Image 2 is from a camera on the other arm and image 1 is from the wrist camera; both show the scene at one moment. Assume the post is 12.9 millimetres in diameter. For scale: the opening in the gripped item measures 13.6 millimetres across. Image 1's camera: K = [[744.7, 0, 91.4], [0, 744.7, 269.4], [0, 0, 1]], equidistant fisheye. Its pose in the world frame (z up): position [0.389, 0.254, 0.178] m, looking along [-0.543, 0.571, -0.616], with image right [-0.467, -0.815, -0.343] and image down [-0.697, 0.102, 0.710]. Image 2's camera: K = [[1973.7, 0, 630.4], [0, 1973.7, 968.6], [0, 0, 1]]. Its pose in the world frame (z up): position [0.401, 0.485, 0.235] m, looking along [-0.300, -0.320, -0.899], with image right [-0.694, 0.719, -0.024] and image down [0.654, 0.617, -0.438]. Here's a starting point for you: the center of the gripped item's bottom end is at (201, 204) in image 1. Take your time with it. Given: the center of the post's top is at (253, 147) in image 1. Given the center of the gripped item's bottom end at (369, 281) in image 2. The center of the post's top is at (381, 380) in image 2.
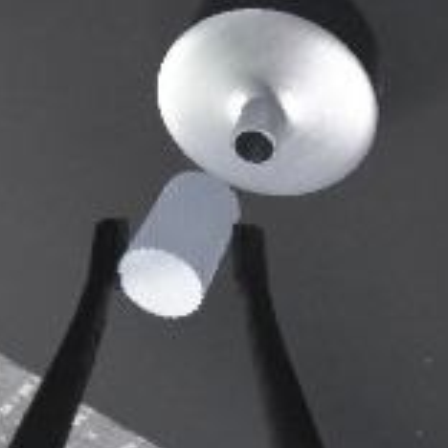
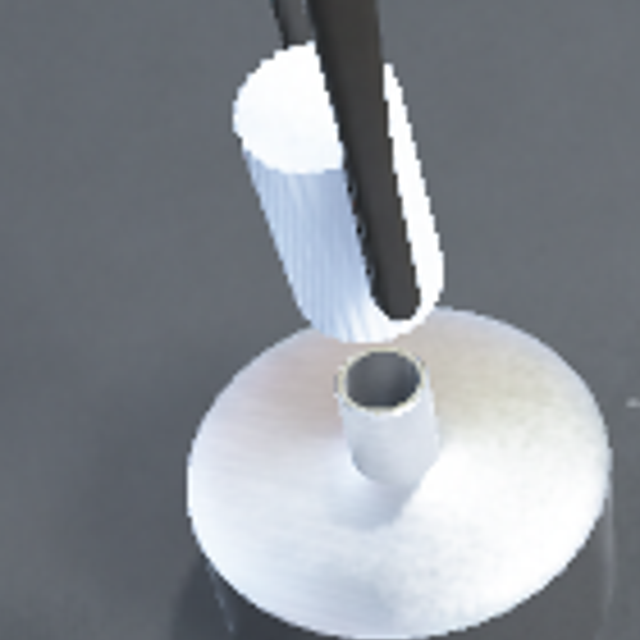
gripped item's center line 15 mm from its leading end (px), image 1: (181, 243)
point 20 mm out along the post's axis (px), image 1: (238, 197)
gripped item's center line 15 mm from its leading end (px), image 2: (343, 195)
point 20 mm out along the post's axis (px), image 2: (360, 270)
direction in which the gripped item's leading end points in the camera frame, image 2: [0.08, 0.35, 0.93]
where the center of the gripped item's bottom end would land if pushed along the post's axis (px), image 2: (396, 420)
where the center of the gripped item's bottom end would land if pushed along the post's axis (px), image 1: (225, 141)
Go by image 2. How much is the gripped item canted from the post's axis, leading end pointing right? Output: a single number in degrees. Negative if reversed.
+4
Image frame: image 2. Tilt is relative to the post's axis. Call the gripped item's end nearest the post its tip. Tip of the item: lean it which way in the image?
Left
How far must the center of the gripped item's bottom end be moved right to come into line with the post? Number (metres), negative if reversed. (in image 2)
-0.0009
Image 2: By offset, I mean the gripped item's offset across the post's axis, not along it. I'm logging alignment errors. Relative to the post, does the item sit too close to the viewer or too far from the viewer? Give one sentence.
It sits too close to the viewer.
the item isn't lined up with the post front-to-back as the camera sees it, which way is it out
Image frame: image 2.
forward, toward the camera
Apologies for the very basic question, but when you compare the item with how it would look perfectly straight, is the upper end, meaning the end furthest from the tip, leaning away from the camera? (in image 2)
No
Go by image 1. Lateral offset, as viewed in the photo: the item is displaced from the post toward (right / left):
Left
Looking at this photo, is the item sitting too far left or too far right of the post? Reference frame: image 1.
It's sitting too far left.
